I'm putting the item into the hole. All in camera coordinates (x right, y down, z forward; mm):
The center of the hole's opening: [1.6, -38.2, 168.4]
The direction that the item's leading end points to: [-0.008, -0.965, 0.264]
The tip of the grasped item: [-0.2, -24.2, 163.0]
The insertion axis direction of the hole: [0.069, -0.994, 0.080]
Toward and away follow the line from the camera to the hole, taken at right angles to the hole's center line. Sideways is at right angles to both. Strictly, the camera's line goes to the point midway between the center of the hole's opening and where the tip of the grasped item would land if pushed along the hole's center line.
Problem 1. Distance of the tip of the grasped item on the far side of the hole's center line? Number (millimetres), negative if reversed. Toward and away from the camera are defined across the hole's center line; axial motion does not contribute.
-4.3

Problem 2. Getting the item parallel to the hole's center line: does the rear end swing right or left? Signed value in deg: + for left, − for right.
4.2

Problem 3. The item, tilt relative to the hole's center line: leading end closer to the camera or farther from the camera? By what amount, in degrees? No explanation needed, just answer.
10.8° farther

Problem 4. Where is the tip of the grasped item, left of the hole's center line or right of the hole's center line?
left
